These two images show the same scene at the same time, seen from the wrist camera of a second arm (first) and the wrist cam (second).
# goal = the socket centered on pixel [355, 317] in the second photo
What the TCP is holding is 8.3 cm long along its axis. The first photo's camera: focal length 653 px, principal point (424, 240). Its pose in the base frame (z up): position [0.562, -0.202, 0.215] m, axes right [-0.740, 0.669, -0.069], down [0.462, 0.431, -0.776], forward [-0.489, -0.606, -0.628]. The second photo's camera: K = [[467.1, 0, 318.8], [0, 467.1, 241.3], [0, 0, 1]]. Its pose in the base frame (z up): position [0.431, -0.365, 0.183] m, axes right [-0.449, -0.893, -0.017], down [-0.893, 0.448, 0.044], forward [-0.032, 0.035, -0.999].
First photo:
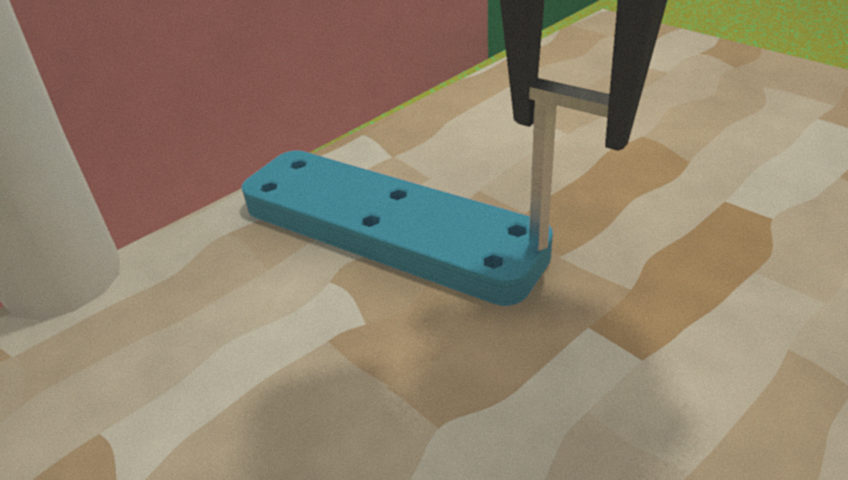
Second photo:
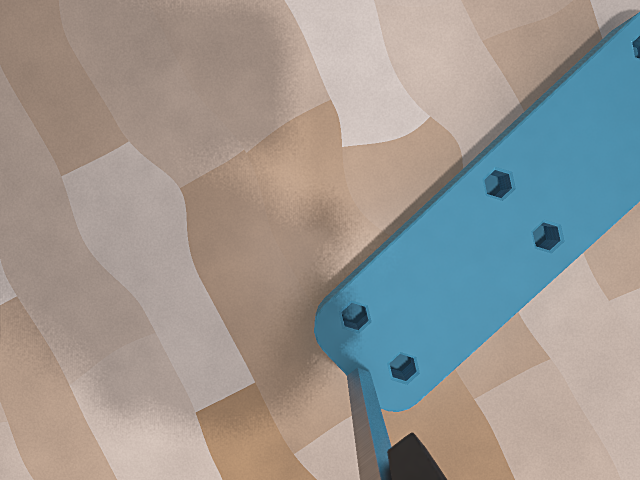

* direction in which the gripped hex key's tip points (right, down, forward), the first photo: [0.07, 0.78, 0.63]
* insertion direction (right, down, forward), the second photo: [0.02, -0.04, 1.00]
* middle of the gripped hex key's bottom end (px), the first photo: (538, 245)
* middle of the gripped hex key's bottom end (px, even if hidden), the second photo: (359, 380)
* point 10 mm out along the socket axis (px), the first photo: (493, 243)
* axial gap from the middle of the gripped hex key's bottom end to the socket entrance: 1.4 mm
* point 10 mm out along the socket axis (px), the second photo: (356, 323)
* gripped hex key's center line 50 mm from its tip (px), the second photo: (373, 448)
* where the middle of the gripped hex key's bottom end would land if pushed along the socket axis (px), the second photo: (359, 379)
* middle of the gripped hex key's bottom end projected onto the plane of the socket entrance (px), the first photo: (537, 247)
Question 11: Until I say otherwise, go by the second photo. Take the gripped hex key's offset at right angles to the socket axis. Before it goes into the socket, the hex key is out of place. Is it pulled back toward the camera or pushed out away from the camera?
Pushed out
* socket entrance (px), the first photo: (493, 260)
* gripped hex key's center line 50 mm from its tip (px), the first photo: (542, 152)
